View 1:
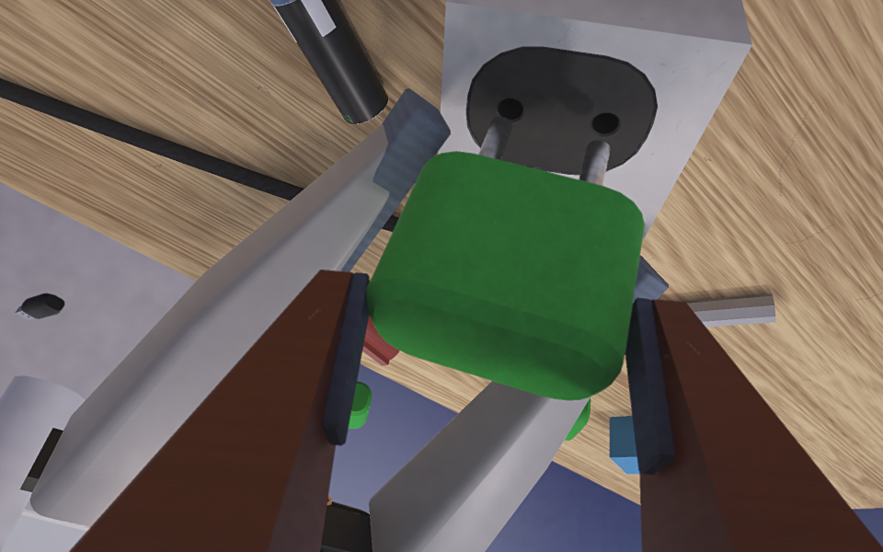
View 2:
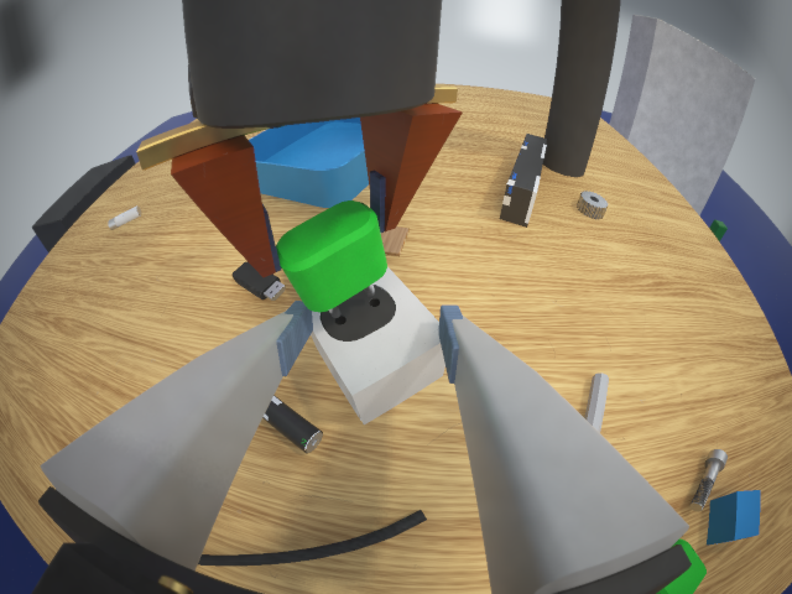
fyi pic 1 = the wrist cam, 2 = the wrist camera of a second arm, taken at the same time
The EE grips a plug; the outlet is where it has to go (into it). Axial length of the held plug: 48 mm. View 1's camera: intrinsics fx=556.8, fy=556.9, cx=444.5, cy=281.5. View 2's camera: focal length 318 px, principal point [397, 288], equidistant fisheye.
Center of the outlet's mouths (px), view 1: [557, 117]
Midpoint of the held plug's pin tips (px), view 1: [550, 135]
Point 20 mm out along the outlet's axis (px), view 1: [551, 190]
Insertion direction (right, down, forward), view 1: [0.17, -0.82, 0.55]
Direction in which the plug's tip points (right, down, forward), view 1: [0.30, -0.80, 0.52]
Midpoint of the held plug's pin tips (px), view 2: [353, 303]
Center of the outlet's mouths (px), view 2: [357, 310]
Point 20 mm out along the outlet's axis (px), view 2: [352, 282]
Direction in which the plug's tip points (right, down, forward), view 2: [0.12, 0.58, 0.80]
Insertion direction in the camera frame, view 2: [0.02, 0.66, 0.75]
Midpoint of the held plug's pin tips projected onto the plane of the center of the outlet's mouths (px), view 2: [355, 311]
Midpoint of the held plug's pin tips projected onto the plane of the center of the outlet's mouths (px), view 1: [551, 115]

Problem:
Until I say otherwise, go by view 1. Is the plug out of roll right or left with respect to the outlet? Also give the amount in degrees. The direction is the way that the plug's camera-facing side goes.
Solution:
0 degrees

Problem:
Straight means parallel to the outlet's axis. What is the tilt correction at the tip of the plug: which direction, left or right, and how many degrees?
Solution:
Left, 8°

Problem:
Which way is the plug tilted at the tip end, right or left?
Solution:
Right

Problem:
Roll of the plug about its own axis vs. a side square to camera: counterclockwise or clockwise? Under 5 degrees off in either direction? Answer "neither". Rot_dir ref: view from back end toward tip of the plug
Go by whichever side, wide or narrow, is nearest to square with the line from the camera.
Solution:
neither

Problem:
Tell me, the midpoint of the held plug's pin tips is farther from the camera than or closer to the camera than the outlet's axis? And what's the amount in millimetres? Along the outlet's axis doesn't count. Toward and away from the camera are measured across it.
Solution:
0 mm

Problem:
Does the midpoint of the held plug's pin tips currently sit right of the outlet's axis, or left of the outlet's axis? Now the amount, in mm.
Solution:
Left, 1 mm
